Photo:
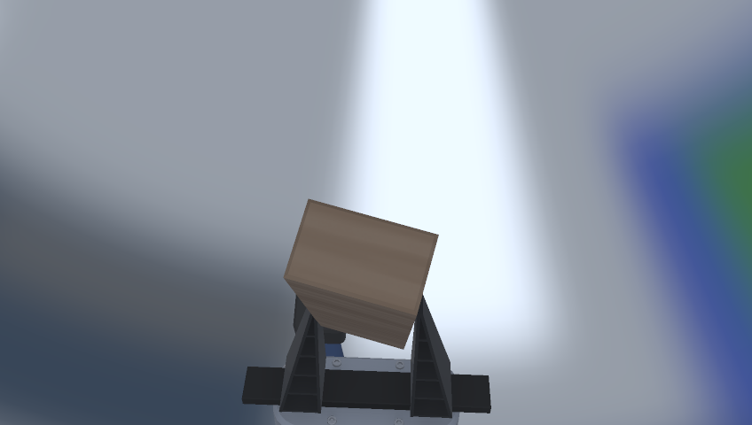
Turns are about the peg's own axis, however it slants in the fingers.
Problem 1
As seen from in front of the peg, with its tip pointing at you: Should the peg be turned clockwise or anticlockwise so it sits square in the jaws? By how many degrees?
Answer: 13.8° anticlockwise
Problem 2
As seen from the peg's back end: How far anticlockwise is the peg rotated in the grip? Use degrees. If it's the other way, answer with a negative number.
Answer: 13.8
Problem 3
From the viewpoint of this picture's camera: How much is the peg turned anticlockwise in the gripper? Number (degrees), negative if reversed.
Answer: -13.8
